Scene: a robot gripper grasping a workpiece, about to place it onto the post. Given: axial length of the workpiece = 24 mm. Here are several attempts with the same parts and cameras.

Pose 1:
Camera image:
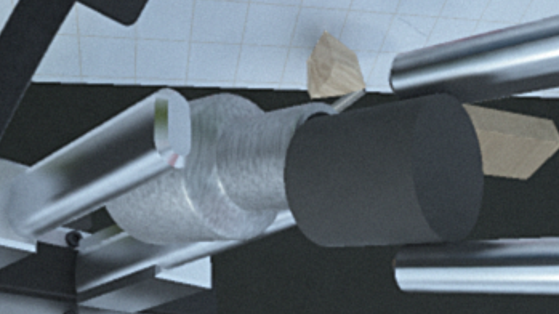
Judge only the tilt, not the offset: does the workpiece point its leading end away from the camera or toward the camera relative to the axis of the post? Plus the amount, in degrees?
0°
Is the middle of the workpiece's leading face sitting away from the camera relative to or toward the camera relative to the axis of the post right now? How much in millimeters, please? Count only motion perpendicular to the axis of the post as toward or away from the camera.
Toward, 1.1 mm
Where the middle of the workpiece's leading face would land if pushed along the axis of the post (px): (325, 182)

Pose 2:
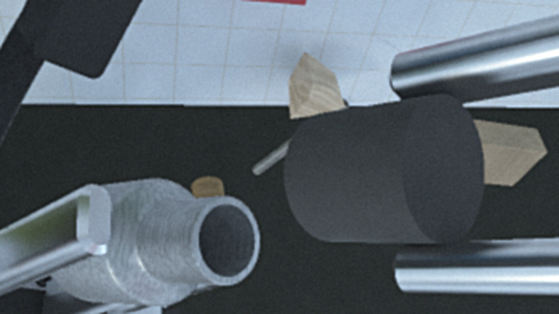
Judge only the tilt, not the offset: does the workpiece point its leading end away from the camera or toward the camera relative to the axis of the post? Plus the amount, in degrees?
Away, 3°
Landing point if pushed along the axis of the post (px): (227, 188)

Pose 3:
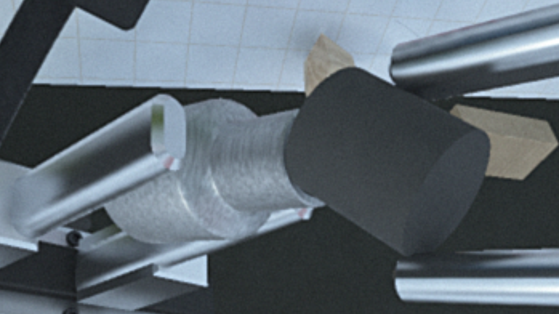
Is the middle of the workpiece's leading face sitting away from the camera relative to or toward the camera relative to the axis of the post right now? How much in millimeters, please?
Toward, 3.8 mm
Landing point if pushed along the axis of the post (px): (297, 135)

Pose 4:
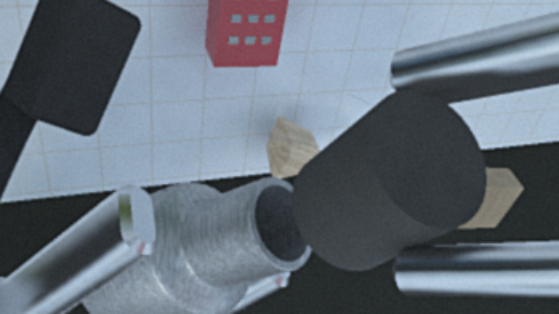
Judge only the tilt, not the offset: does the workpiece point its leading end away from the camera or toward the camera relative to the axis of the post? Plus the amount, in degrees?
Away, 19°
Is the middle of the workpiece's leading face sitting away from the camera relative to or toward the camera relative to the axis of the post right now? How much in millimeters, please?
Away, 2.9 mm
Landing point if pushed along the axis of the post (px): (295, 227)

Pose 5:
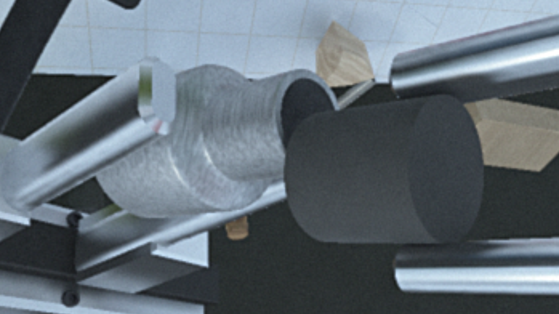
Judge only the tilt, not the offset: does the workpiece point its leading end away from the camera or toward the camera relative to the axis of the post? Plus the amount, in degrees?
Away, 1°
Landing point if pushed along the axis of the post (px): (320, 178)

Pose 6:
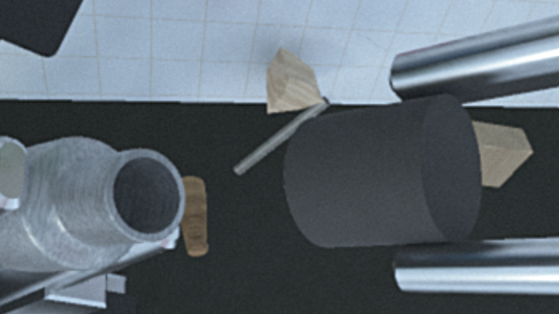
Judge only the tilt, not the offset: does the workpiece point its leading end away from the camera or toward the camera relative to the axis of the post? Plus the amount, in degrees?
Toward, 6°
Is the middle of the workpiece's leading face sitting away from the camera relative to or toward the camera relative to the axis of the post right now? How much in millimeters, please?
Away, 11.3 mm
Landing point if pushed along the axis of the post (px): (197, 197)

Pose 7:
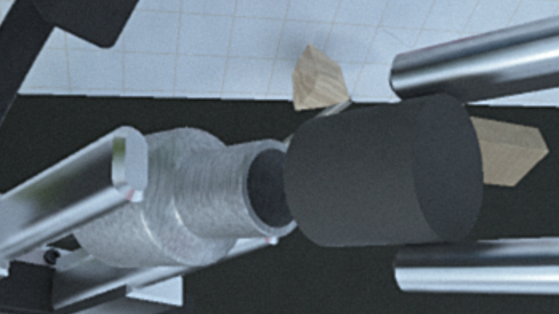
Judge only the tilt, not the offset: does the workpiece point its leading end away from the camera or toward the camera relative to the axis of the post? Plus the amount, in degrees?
0°
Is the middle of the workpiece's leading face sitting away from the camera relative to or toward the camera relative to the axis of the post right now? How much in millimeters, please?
0.0 mm
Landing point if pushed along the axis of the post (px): (275, 188)

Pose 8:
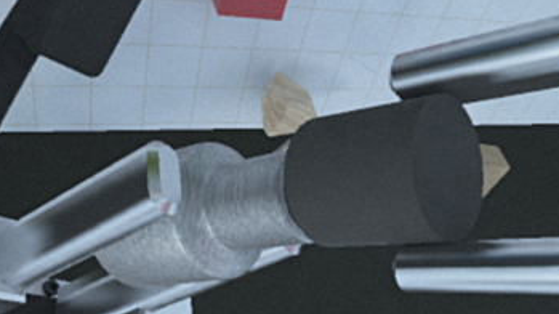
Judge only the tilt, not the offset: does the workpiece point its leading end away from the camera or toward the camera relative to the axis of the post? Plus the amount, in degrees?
Away, 5°
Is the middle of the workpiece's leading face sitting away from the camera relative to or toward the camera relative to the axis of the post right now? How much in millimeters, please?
Toward, 5.3 mm
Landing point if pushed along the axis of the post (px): (289, 189)
